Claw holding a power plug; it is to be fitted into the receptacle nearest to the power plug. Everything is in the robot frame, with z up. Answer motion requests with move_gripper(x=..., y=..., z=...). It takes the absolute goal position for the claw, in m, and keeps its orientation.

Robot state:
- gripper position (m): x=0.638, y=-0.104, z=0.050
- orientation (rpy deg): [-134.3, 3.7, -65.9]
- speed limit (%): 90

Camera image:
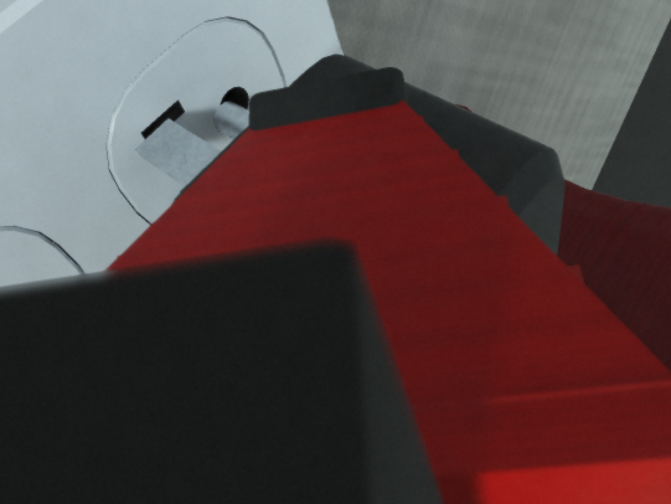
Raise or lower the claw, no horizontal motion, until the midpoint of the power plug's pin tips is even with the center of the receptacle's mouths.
move_gripper(x=0.638, y=-0.104, z=0.049)
